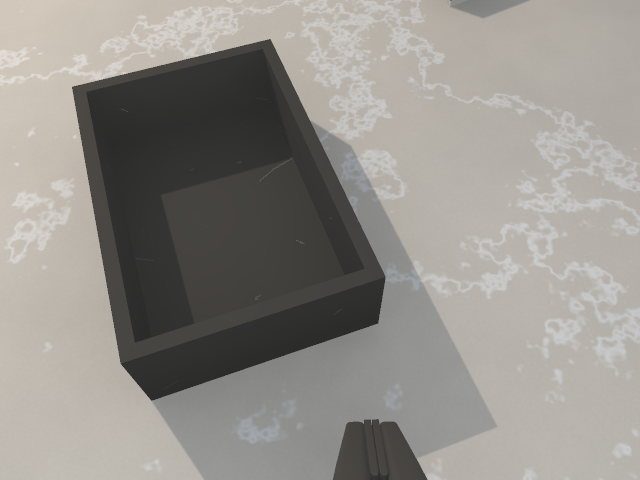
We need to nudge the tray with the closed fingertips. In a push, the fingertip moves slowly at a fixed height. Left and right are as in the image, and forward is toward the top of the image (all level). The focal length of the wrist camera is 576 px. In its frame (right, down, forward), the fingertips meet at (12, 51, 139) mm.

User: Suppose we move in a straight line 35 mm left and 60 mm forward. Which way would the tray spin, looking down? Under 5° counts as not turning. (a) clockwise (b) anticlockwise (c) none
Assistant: c

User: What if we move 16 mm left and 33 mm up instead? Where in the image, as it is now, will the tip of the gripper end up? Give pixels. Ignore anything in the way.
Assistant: (299, 410)
